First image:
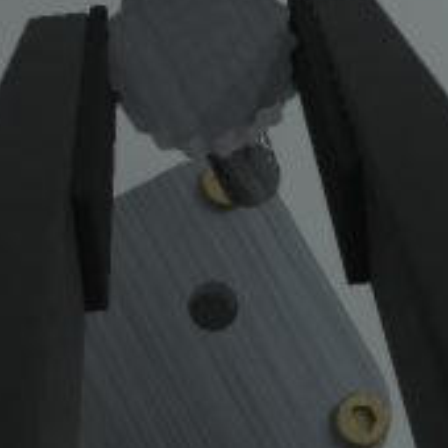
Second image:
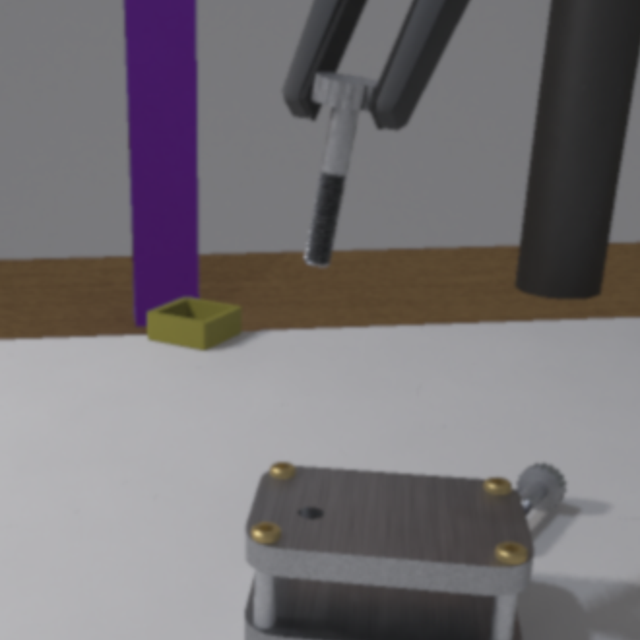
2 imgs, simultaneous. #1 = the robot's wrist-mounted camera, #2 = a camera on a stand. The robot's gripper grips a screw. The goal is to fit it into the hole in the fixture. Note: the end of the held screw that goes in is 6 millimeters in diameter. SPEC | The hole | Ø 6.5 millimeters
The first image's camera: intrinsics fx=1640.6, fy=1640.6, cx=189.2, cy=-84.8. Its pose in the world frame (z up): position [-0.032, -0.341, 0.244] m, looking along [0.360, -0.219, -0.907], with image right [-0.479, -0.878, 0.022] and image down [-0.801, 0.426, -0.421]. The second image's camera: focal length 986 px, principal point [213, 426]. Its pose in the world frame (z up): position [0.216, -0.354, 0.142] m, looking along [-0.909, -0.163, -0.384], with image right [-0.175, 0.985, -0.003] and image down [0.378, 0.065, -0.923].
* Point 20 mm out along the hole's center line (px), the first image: [219, 271]
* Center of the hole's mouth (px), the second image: [311, 513]
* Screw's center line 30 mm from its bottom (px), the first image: [212, 82]

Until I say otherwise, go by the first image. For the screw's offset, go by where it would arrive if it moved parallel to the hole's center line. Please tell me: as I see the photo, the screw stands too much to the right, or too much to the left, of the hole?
Too much to the right

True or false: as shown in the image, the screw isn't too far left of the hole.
True

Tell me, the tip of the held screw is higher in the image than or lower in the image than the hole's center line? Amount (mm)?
Lower, 0.4 mm

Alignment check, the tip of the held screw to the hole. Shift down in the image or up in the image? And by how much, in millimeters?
Up, 0.4 mm
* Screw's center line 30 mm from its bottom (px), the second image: [343, 122]

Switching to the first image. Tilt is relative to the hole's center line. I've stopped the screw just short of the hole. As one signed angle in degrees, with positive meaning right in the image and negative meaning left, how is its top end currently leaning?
-8.9°
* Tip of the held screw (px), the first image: [250, 178]
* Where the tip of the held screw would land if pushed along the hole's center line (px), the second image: [307, 510]
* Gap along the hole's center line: 61.3 mm
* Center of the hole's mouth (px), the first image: [213, 306]

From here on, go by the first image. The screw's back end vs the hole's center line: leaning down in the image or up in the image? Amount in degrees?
Down, 1.4°

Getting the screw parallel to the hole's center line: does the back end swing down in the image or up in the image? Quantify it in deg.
Up, 1.4°
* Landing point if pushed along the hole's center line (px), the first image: [223, 309]
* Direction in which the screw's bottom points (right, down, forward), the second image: [-0.13, 0.88, 0.45]
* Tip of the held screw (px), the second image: [316, 262]
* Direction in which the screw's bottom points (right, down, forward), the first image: [0.13, 0.40, 0.91]
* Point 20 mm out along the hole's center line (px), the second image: [314, 437]

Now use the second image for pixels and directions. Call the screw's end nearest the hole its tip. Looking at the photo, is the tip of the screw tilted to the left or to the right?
To the left.

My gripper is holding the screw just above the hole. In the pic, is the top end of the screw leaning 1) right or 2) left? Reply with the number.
1
